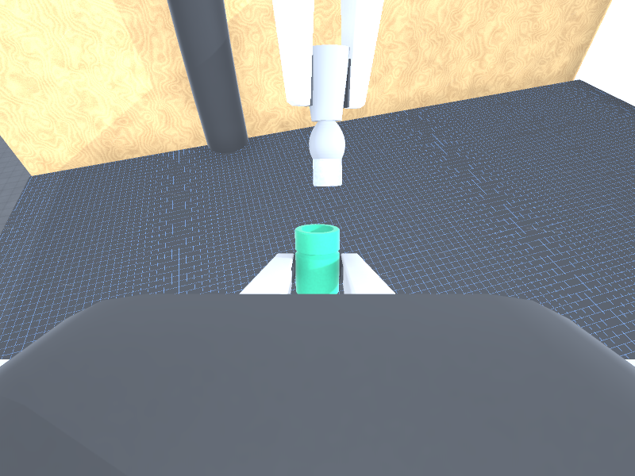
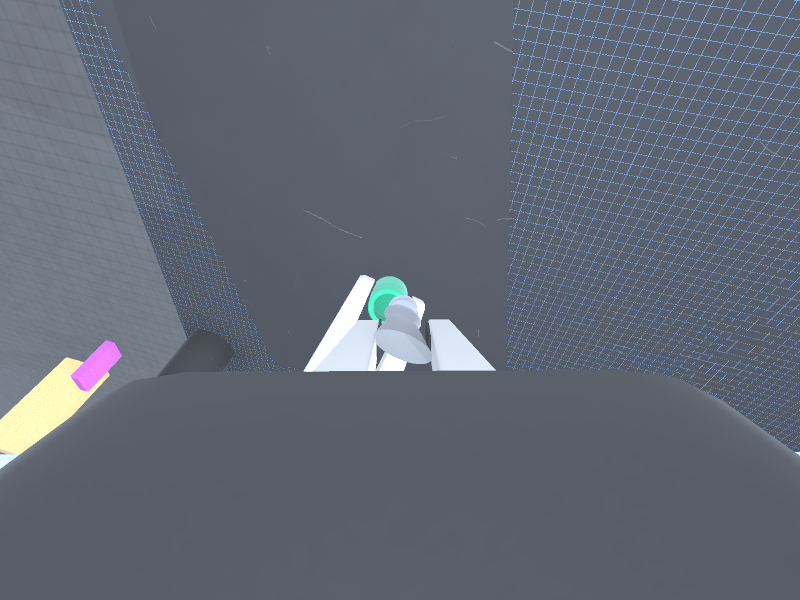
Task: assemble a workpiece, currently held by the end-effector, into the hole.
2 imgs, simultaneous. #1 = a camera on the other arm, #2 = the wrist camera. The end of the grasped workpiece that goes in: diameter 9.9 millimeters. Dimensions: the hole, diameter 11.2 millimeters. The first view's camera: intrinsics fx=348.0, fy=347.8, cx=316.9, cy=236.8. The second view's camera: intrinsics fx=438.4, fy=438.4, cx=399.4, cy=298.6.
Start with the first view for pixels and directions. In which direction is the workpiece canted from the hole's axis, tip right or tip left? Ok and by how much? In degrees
right, 1°
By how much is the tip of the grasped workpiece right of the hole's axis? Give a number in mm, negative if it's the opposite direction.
3.4
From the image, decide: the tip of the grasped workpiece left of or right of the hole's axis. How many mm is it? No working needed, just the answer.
right, 3.4 mm
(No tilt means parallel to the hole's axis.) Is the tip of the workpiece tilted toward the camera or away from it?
toward
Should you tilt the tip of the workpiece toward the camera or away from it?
away
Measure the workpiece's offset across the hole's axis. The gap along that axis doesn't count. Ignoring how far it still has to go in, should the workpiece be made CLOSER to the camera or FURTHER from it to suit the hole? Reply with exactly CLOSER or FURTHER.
CLOSER
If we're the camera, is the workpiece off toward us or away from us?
away from us
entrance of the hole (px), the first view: (317, 228)
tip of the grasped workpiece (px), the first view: (327, 185)
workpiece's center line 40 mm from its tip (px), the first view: (325, 59)
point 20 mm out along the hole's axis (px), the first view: (317, 168)
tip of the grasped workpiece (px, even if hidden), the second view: (402, 308)
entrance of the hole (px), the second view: (387, 308)
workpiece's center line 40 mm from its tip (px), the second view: (403, 343)
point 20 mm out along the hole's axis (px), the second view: (385, 324)
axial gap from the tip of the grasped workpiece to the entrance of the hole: 13.9 mm
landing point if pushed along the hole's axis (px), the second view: (402, 298)
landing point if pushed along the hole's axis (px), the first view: (327, 224)
